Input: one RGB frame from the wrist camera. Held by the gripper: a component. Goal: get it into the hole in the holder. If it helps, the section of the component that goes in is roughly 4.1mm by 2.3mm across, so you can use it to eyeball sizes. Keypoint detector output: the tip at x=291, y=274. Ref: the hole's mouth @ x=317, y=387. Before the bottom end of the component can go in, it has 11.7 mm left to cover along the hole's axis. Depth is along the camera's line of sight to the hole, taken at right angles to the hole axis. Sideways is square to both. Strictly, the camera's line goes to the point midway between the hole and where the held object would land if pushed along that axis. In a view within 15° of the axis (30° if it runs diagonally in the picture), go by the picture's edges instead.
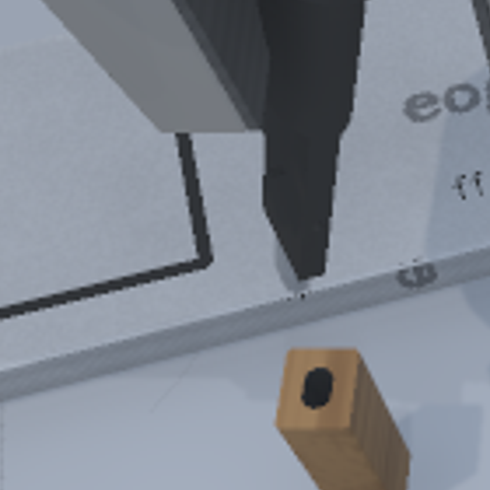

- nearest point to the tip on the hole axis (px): x=276, y=318
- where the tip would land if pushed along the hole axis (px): x=330, y=346
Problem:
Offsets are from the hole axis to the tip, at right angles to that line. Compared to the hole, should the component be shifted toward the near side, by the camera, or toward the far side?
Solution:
Toward the near side, 3.8 mm.
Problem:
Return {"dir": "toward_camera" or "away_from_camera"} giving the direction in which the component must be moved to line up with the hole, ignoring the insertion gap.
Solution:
{"dir": "toward_camera"}
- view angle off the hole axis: 36.1 deg
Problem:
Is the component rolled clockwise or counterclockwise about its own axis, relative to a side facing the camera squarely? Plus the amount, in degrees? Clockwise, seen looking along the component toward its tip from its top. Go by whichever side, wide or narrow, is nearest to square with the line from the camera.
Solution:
26.4 deg counterclockwise
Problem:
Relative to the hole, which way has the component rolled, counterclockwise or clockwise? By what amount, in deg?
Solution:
30.1 deg counterclockwise
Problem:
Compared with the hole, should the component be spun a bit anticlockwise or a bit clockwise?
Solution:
clockwise
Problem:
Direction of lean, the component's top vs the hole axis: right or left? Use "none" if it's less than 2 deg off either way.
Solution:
right
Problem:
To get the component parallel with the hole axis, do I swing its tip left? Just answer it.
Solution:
no
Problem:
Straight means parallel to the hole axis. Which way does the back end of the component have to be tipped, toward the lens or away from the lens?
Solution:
Away from the lens
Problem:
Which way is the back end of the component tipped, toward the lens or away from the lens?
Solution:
Toward the lens
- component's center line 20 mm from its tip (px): x=300, y=146
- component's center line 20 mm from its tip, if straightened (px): x=204, y=112
